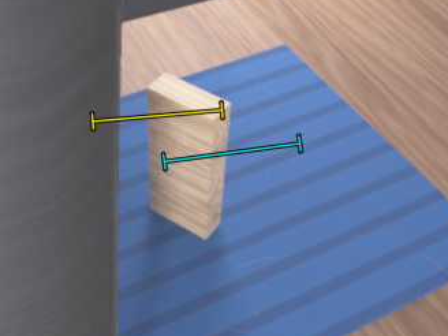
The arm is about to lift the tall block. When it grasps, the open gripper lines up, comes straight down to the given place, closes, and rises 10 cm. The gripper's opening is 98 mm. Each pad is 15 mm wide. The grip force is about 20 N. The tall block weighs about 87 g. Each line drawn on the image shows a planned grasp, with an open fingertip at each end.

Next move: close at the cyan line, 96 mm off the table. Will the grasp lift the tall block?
No
